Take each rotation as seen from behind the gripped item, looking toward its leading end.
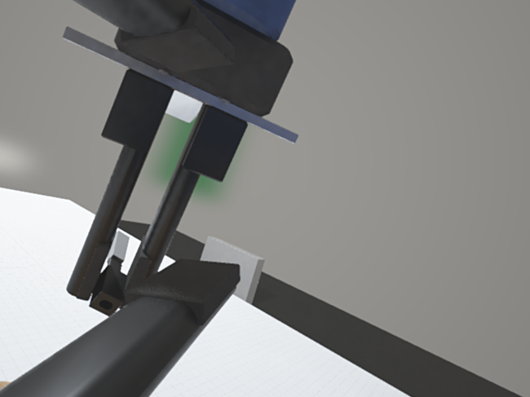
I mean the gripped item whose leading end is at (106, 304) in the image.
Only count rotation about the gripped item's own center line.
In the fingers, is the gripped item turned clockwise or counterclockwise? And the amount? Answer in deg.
counterclockwise, 17 degrees
